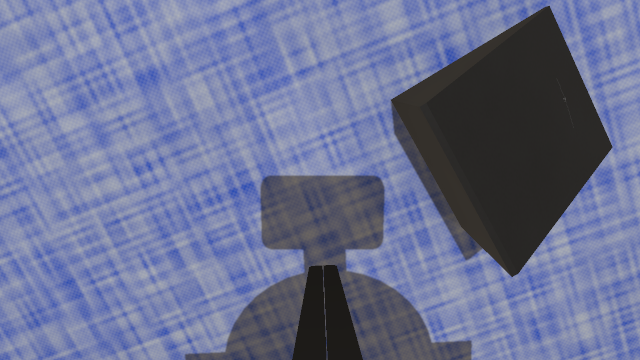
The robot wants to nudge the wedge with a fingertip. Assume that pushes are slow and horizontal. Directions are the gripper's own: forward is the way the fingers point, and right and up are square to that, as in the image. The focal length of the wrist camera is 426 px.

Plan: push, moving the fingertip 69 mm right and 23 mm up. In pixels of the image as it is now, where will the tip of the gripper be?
(557, 186)

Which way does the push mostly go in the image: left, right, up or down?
right

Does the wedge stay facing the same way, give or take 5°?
No

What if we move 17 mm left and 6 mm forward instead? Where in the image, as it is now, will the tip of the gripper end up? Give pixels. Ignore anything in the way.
(268, 264)
